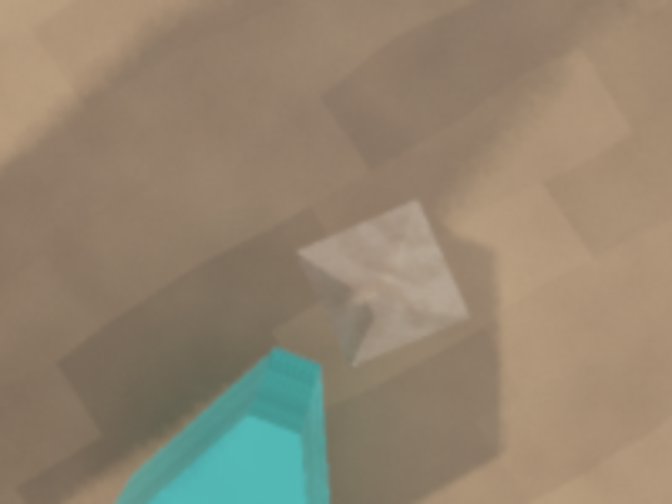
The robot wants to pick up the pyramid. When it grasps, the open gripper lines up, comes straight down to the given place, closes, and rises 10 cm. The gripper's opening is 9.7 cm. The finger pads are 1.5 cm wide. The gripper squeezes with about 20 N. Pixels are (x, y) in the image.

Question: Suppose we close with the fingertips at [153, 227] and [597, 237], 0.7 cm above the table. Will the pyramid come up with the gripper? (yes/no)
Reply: no
